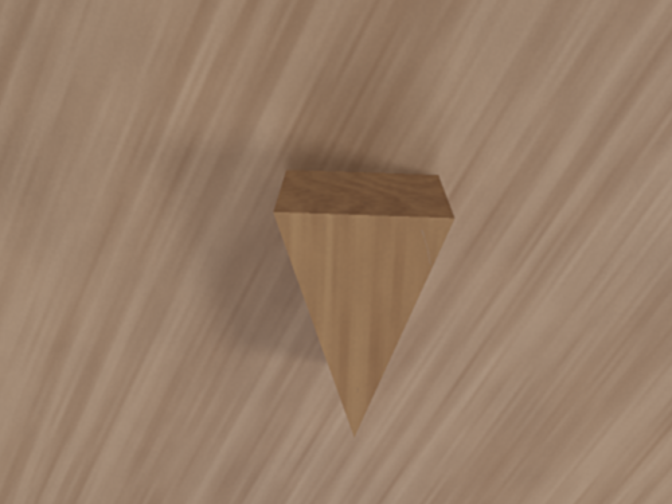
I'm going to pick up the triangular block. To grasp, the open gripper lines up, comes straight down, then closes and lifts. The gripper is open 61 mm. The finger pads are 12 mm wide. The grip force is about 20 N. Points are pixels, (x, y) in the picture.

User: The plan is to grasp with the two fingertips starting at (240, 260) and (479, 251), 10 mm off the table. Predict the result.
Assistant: It's held firmly, and lifts cleanly.
